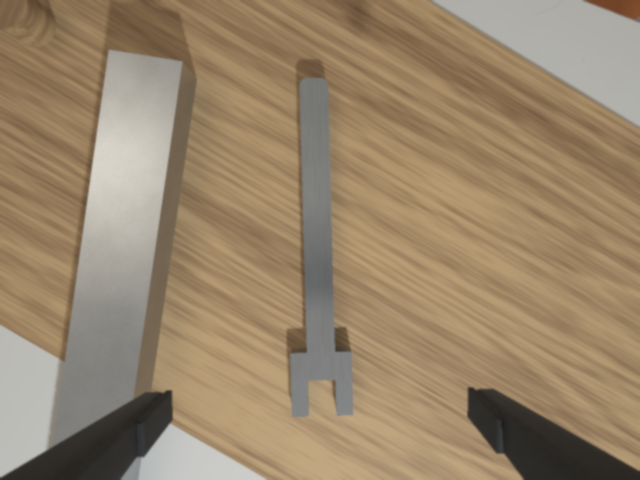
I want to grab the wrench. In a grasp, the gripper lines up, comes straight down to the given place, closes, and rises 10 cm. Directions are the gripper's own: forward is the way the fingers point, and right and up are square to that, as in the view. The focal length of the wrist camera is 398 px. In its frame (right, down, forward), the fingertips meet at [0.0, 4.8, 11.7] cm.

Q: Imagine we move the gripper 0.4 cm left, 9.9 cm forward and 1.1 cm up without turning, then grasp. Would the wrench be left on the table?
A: No.

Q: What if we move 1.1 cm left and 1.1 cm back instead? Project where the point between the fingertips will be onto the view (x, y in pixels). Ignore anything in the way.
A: [279, 422]

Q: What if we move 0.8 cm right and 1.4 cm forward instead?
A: [344, 384]

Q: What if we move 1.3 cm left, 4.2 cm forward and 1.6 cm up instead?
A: [286, 316]

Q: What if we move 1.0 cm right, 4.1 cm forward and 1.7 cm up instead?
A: [343, 315]

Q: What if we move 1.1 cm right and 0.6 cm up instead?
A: [358, 382]

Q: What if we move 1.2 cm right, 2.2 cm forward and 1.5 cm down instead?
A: [355, 416]

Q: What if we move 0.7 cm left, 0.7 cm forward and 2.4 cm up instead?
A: [297, 315]
